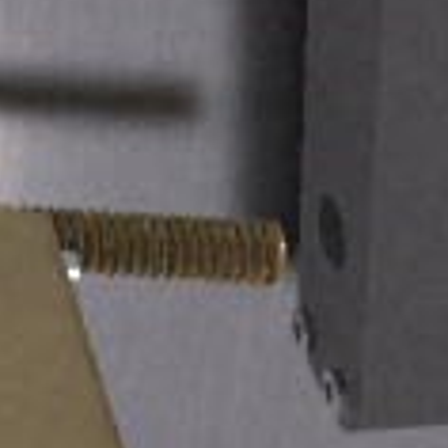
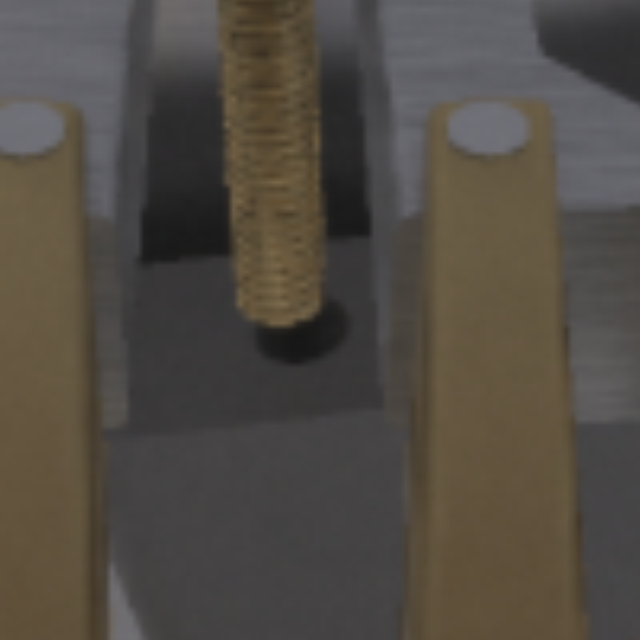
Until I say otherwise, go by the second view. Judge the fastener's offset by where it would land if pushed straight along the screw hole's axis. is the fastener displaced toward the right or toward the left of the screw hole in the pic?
toward the left
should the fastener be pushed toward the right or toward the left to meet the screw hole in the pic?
toward the right
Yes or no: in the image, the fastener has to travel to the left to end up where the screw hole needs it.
No
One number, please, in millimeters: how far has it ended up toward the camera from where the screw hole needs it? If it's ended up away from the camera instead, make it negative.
+2.9 mm
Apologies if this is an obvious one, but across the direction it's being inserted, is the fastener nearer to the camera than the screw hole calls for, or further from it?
nearer
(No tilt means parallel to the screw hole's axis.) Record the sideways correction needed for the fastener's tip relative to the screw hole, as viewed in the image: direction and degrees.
Right, 8.4°
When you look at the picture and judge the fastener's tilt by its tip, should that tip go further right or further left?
The tip should go further right.
